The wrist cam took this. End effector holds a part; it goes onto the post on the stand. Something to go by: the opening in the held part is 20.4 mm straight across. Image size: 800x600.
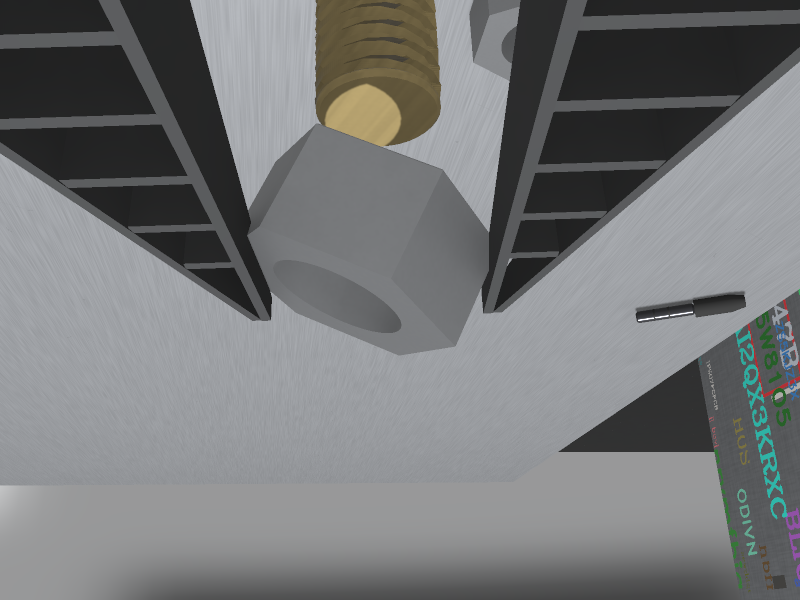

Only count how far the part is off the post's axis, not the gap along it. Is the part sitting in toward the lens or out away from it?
out
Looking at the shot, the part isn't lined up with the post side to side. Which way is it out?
Right
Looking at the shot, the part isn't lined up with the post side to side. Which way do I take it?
Left
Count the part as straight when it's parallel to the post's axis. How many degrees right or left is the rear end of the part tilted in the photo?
25.8° left.
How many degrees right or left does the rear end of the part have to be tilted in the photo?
25.8° right.
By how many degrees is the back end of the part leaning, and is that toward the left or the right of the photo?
25.8°, toward the left.
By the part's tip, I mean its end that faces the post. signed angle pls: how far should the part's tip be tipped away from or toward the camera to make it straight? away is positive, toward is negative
+2.2°
